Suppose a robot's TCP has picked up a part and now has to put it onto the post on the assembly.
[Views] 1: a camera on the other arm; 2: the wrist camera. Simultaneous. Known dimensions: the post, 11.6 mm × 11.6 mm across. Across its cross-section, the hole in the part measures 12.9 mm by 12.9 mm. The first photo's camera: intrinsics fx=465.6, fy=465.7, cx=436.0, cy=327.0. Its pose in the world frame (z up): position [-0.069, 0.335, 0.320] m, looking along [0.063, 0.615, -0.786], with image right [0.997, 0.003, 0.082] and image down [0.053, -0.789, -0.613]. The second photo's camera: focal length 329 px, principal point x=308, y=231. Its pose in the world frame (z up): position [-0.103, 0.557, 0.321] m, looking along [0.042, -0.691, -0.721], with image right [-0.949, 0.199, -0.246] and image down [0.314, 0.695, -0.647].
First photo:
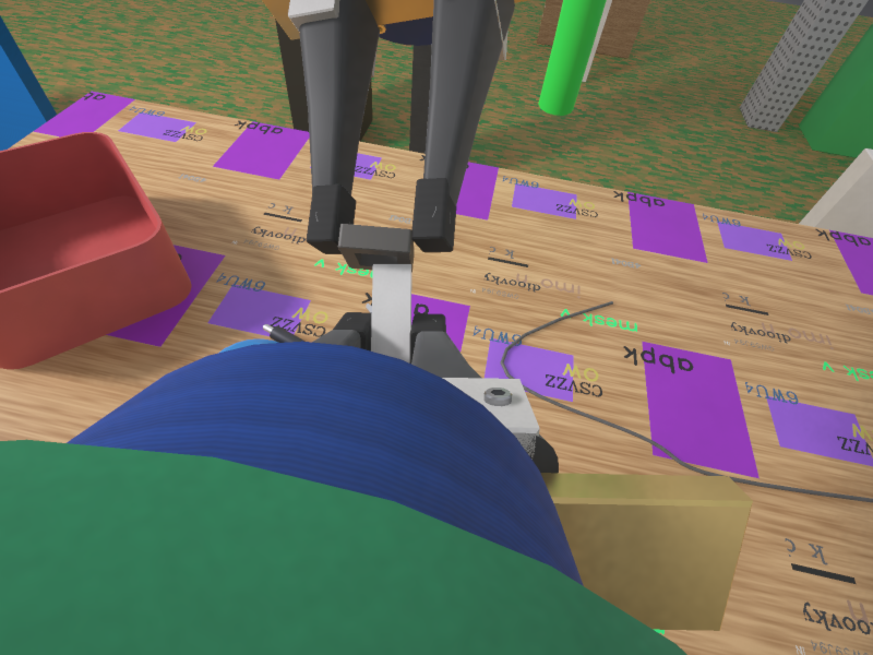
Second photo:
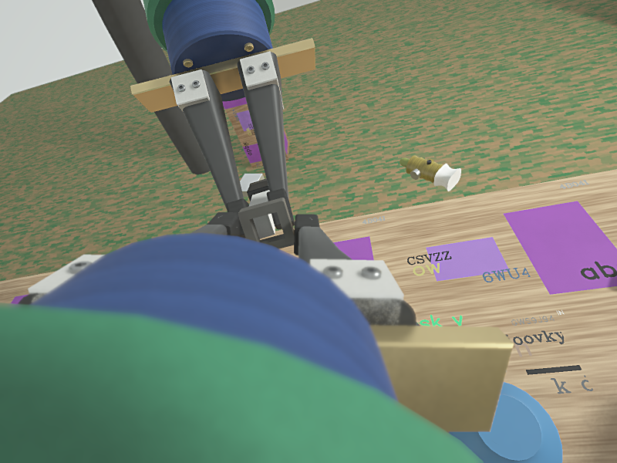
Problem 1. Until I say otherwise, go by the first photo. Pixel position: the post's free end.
x=393, y=269
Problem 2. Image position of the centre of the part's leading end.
x=377, y=261
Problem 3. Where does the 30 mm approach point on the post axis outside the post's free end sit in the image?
x=394, y=181
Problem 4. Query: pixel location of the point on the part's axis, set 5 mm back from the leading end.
x=379, y=246
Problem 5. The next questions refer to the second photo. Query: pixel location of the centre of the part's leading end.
x=268, y=224
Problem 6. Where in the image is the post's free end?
x=259, y=227
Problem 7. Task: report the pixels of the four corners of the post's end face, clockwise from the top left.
x=244, y=219, x=267, y=212, x=274, y=234, x=252, y=241
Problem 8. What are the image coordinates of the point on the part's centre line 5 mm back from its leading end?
x=267, y=227
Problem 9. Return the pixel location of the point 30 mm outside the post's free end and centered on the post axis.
x=256, y=248
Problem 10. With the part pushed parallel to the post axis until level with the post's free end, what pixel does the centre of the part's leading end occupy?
x=268, y=222
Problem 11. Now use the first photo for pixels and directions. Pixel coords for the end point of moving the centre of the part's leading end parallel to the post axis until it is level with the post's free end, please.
x=377, y=268
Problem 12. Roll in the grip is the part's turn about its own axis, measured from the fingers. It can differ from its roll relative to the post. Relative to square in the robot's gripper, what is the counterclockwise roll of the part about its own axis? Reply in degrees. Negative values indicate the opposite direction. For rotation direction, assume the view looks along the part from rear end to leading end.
16.9
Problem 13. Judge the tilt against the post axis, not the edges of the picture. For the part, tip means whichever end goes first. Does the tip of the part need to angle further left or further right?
Further right
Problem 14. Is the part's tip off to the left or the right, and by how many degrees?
The left, 4.6°
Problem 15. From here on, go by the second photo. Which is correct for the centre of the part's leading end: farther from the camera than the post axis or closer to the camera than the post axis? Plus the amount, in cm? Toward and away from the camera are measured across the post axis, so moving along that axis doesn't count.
0.26 cm closer
